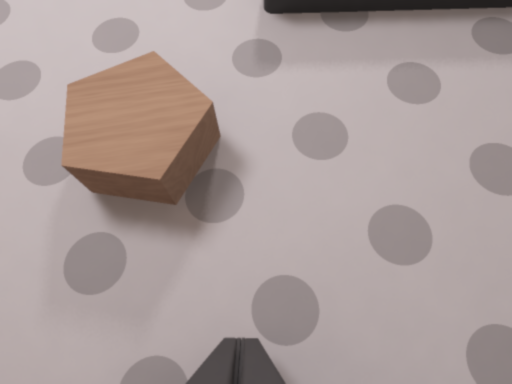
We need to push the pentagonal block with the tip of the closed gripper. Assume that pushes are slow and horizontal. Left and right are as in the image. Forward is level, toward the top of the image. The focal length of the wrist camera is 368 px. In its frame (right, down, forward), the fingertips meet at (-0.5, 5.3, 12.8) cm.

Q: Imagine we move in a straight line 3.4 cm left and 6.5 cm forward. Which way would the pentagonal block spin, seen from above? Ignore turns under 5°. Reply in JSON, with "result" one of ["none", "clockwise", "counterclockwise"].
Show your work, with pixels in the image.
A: The push goes from (241, 343) to (162, 177).
In the image, it goes mostly up.
The center of mass is at (141, 131). Projected to the push's height, it's at (144, 136).
The push's line passes through the center of mass.
Pushing up, through the center of mass, slides it with almost no turn.
Answer: {"result": "none"}
